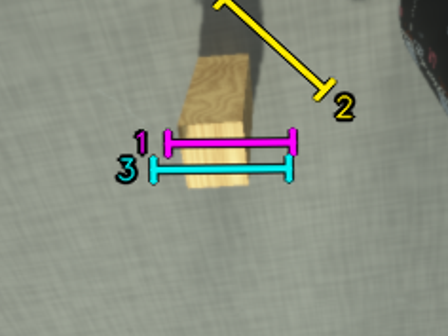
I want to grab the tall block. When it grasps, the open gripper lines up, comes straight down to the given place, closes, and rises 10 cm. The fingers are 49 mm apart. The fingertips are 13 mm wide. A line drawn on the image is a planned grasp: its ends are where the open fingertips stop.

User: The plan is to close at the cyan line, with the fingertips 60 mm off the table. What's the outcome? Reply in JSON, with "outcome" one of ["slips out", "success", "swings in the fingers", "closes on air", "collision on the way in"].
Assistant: {"outcome": "success"}
